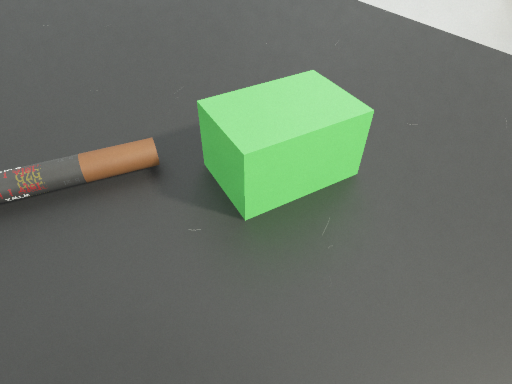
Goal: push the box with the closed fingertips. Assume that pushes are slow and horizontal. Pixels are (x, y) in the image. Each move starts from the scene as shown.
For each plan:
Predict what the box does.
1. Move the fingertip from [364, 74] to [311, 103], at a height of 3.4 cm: It slides along with almost no turn.
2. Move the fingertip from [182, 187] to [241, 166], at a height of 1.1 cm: It slides along with almost no turn.
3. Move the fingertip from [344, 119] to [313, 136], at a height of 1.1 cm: It slides along with almost no turn.
